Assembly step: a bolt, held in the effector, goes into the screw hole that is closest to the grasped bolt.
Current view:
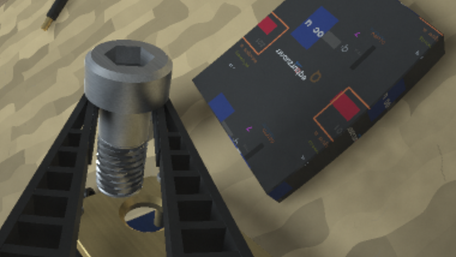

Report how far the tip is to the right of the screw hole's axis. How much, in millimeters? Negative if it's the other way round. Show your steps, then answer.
Tip at (119, 183), screw hole at (146, 213)
Gap along the axis ≈ 16.6 mm
Pushed straight in, it lands at (117, 217)
Its miss has a component of 28.8 px to the left
Scale that way ≈ 2.81 px/mm
Offset = 28.8 / 2.81 = 10.2 mm
Answer: -10.2
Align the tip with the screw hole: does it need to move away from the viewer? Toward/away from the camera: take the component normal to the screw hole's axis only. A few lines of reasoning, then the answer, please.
Tip at (119, 183), screw hole at (146, 213)
Gap along the axis ≈ 16.6 mm
Pushed straight in, it lands at (117, 217)
Its miss has a component of 6.6 px toward the viewer
Scale that way ≈ 1.89 px/mm
Offset = 6.6 / 1.89 = 3.5 mm
Answer: yes
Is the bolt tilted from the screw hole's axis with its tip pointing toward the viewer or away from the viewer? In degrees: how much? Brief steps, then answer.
Tip at (119, 183)
30 mm back along its center line: (125, 110)
If it were straight, that would be at (122, 108)
The difference has a component of 2.2 px toward the viewer
At about 1.7 px/mm, that's 2.2 / 1.7 = 1.3 mm
Its tail end leans asin(1.3 / 30) = 2° that way, so its tip points away from the viewer
Answer: 2° away
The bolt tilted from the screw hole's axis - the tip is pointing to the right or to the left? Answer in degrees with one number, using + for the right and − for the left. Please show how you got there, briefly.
Tip at (119, 183)
30 mm back along its center line: (125, 110)
If it were straight, that would be at (122, 108)
The difference has a component of 2.5 px to the right
At about 3.34 px/mm, that's 2.5 / 3.34 = 0.7 mm
Its tail end leans asin(0.7 / 30) = 1° that way, so its tip points to the left
Answer: -1
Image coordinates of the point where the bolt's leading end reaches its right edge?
(140, 185)
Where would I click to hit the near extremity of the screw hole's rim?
(146, 228)
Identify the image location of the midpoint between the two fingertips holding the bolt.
(126, 94)
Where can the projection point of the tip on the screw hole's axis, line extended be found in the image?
(150, 179)
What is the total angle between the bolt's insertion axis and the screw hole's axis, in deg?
3
